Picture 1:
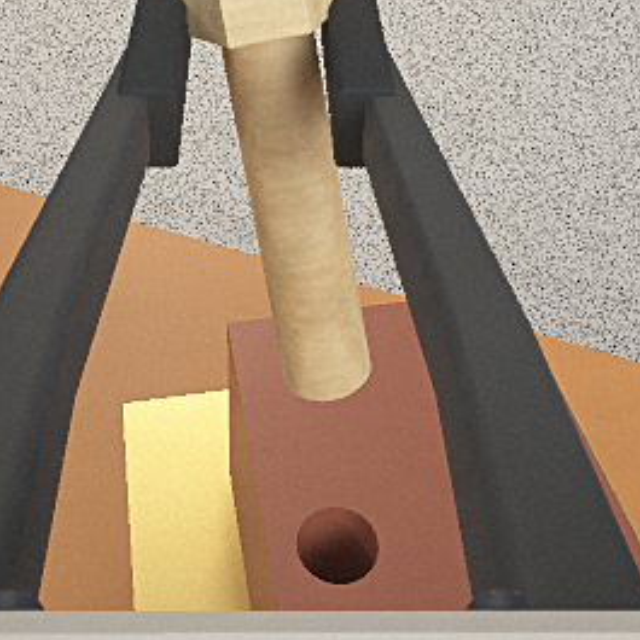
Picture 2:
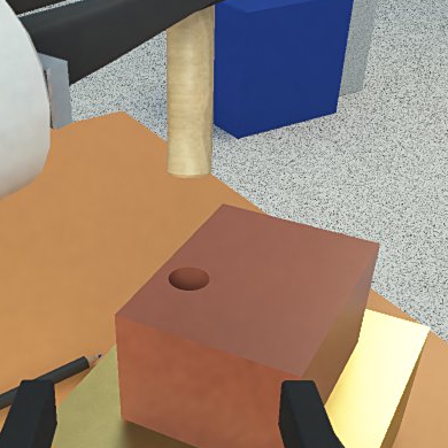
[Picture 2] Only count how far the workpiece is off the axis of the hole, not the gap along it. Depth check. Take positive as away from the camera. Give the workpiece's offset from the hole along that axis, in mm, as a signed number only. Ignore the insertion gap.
+4.3
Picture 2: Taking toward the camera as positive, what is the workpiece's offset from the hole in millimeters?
-4.3 mm
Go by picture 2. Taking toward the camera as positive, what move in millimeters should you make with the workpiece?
4.3 mm
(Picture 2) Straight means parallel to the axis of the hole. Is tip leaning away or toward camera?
toward
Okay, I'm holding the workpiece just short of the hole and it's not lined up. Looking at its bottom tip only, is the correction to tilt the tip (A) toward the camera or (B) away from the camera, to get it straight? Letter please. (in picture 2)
B
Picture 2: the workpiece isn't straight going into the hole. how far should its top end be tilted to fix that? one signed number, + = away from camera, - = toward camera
-16°
